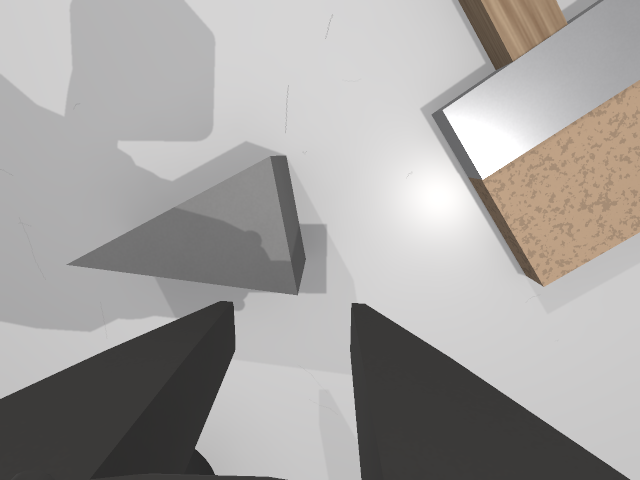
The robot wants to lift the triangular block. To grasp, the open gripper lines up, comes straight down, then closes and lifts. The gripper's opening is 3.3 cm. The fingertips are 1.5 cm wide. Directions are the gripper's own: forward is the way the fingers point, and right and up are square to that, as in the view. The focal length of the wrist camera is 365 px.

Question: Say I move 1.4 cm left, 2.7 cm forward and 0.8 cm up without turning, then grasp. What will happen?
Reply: A finger hits the triangular block on the way in.
